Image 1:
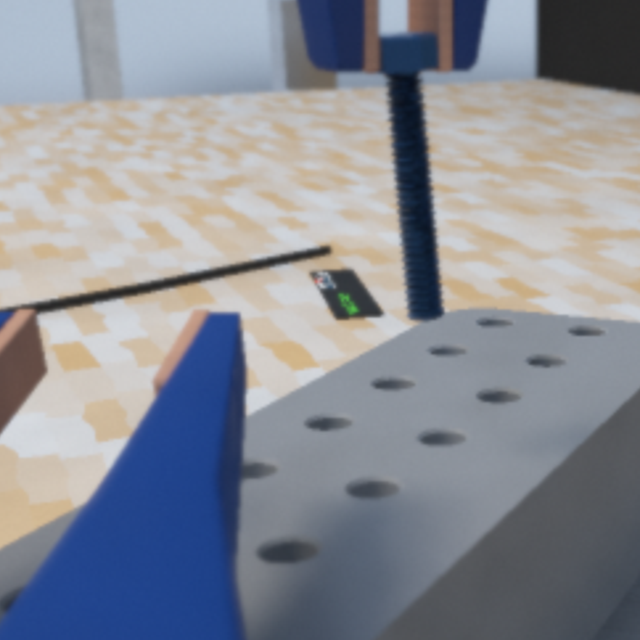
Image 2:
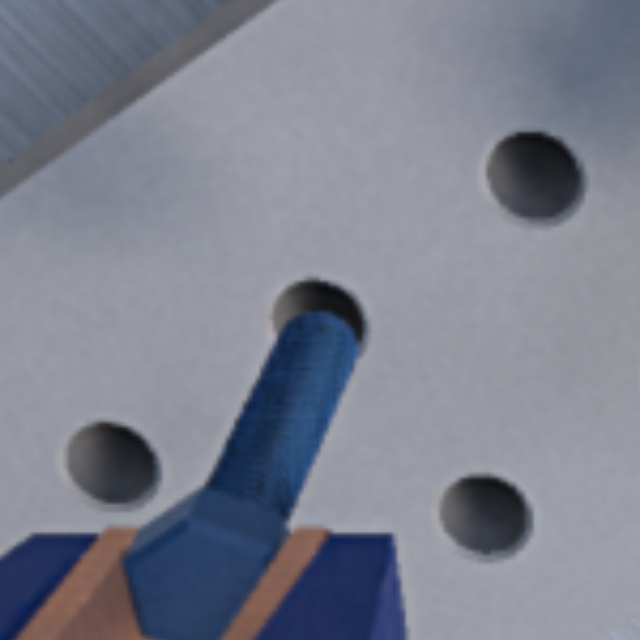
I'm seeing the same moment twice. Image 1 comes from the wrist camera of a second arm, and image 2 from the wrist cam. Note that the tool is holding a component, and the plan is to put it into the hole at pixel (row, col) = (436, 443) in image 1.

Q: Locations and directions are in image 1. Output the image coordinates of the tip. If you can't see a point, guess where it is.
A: (426, 316)

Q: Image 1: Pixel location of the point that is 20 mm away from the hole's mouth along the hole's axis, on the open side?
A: (438, 297)

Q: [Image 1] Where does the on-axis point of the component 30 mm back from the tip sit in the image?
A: (403, 79)

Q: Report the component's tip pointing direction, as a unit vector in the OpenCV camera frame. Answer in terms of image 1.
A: [0.05, 0.95, 0.31]

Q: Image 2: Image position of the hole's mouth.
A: (316, 325)

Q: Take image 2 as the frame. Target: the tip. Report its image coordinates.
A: (319, 345)

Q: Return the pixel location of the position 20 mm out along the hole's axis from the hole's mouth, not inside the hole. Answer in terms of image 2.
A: (247, 435)

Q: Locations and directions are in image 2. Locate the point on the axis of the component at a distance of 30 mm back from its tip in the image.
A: (225, 551)

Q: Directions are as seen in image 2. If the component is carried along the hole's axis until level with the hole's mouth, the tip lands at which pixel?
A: (381, 244)

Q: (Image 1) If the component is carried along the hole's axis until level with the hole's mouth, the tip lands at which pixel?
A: (431, 457)

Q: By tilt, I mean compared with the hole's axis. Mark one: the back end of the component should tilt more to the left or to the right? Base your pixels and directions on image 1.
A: right

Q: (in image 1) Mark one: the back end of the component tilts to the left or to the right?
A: left

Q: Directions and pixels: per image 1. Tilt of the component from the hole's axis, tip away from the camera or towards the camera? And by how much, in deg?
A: Away, 1°

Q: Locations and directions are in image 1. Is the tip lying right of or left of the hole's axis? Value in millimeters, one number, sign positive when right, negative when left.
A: -2

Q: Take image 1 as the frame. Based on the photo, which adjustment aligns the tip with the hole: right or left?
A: Right

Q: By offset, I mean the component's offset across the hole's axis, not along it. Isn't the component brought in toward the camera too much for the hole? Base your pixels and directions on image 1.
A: Yes

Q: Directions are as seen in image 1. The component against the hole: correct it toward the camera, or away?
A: away
